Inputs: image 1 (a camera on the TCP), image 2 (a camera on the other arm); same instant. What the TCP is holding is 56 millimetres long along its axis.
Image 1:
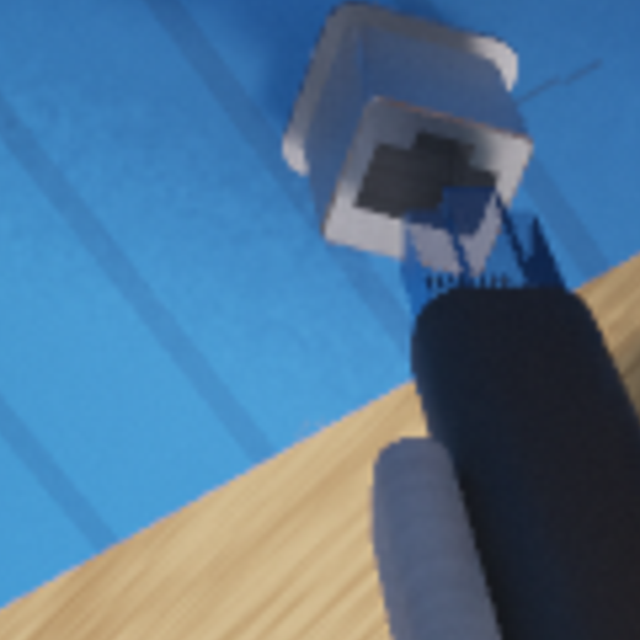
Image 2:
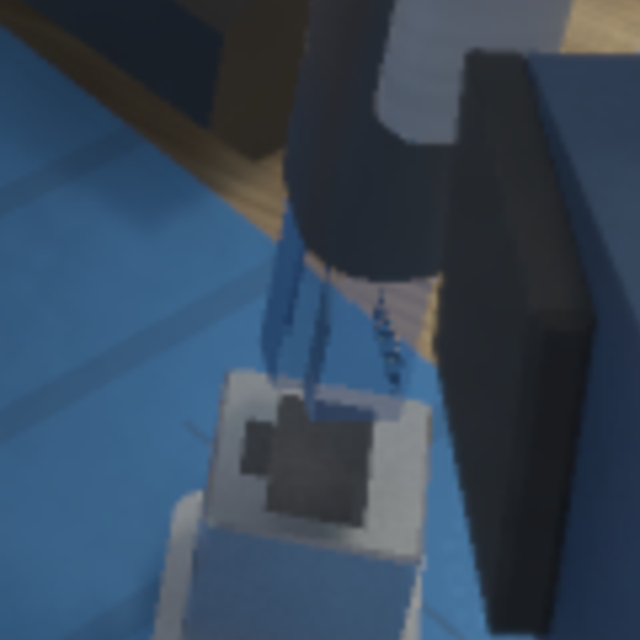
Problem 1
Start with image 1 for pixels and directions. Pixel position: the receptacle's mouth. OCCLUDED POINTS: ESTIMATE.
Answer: (426, 190)
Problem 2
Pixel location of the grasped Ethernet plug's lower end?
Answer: (466, 239)
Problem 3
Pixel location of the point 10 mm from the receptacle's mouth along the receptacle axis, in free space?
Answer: (446, 250)
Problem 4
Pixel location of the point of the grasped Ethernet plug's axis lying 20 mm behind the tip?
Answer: (515, 380)
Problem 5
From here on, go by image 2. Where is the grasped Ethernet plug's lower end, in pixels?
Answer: (338, 366)
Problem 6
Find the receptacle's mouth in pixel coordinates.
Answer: (321, 459)
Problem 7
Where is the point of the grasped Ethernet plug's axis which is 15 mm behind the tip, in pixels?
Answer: (371, 212)
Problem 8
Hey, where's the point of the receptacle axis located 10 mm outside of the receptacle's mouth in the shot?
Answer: (342, 362)
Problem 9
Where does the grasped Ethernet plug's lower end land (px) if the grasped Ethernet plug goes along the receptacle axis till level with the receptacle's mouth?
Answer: (323, 436)
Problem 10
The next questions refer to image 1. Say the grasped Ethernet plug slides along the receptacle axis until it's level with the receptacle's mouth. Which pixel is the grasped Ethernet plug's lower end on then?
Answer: (450, 196)
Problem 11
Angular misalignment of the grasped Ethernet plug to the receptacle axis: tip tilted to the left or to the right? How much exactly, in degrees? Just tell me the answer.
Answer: 0.0°
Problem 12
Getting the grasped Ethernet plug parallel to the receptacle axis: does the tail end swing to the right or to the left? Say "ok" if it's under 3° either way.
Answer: ok
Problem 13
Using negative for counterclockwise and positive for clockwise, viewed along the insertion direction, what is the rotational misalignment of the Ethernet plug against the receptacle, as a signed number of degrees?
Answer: -16.3°
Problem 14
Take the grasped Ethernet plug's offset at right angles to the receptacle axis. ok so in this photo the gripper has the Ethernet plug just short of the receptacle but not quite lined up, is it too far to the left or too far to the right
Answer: too far to the right
